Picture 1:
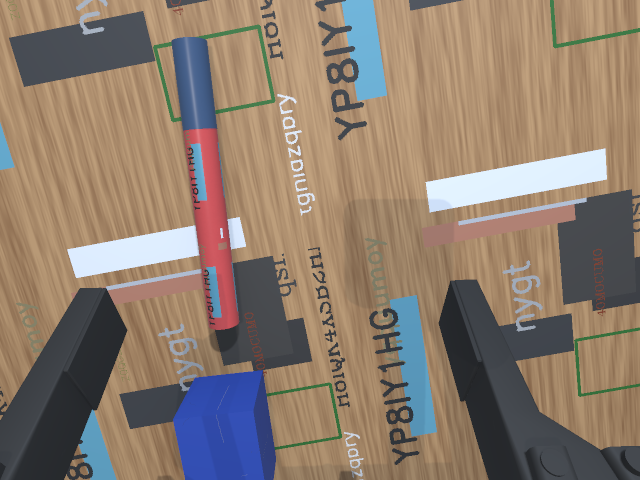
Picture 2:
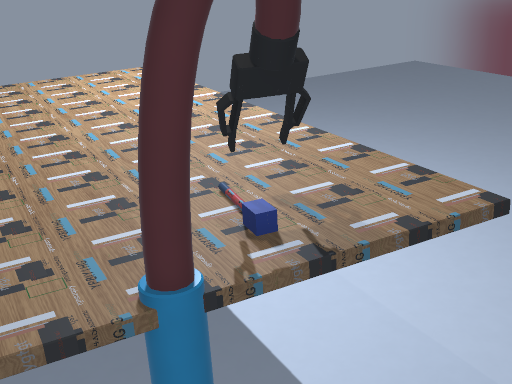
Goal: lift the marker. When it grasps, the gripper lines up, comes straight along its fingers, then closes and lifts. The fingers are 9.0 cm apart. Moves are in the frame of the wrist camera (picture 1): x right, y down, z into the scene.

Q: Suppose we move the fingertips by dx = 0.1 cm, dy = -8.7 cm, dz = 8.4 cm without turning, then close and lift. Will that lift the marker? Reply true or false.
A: false

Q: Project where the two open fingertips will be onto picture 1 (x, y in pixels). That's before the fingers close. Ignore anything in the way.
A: (203, 96) and (394, 93)

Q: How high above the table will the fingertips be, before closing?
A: 1.1 cm

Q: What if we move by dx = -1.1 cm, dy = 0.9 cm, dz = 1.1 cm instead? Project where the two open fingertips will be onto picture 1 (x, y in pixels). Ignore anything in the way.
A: (98, 335) and (397, 328)

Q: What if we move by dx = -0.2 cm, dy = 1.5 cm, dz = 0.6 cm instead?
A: (121, 357) and (432, 350)

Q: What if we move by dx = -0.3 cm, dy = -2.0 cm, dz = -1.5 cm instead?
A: (75, 235) and (447, 228)

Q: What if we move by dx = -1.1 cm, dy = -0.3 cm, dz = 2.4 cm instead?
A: (117, 290) and (388, 284)
